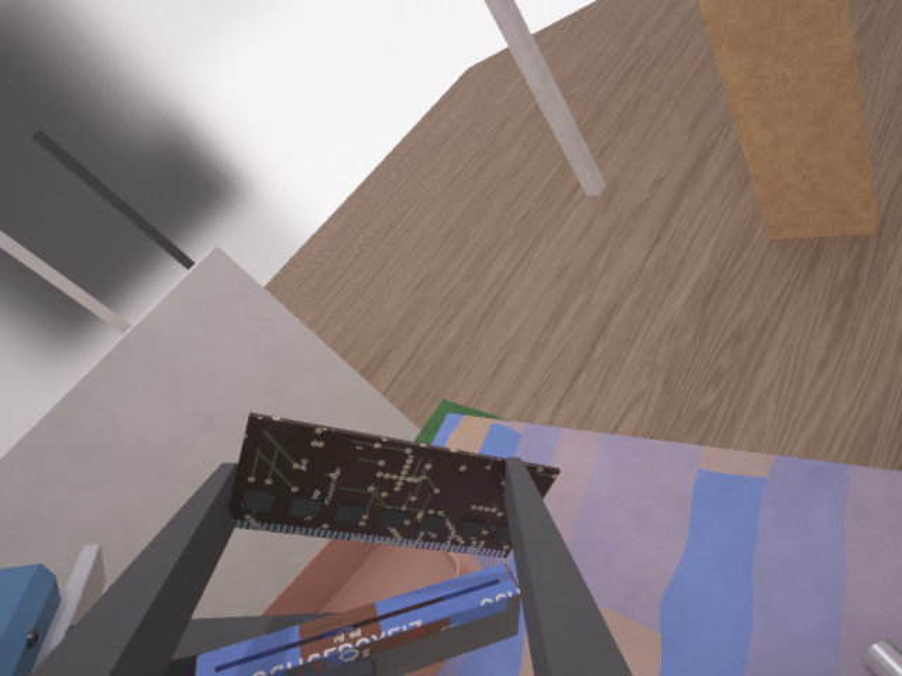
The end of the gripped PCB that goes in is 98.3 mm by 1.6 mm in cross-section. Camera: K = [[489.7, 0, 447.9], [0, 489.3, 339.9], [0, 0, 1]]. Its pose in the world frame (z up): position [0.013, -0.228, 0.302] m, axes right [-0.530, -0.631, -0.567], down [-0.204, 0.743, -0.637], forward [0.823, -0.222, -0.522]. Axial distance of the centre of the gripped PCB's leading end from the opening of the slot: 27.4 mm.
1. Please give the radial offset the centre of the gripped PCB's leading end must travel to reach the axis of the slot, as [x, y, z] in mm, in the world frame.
[-5.8, 6.9, 3.9]

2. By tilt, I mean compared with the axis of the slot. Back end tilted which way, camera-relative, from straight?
Toward the camera.

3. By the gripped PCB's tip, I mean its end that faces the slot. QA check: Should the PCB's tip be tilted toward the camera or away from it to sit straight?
The tip should be tilted 8° toward the camera.

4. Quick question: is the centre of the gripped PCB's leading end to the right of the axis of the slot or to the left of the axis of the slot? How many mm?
Right, 5.4 mm

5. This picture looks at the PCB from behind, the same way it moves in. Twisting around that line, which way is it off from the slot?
Clockwise.

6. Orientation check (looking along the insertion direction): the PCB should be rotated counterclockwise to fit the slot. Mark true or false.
True

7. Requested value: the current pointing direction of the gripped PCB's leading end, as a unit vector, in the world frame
[0.37, 0.74, -0.56]

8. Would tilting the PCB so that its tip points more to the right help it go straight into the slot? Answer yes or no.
yes

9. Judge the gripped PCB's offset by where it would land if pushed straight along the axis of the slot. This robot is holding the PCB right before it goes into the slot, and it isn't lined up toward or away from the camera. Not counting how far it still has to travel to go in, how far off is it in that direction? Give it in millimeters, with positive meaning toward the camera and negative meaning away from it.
-8.2 mm

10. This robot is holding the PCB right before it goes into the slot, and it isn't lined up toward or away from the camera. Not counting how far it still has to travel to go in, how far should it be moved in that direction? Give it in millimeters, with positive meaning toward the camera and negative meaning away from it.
+8.2 mm

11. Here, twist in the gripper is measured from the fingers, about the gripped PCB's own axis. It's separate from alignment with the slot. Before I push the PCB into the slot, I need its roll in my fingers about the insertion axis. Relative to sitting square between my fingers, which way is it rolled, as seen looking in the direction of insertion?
Counterclockwise

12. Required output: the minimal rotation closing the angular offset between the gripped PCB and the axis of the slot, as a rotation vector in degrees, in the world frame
[-16, 13, 6]
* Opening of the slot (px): x=369, y=621
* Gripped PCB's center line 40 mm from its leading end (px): x=414, y=456
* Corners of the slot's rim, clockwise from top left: x=222, y=664, x=493, y=580, x=495, y=584, x=222, y=670
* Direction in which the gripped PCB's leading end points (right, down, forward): [-0.35, 0.83, 0.43]
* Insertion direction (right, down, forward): [0.01, 0.91, 0.41]
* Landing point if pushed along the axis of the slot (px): x=382, y=597
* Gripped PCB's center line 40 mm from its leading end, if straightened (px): x=368, y=446
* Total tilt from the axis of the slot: 21°
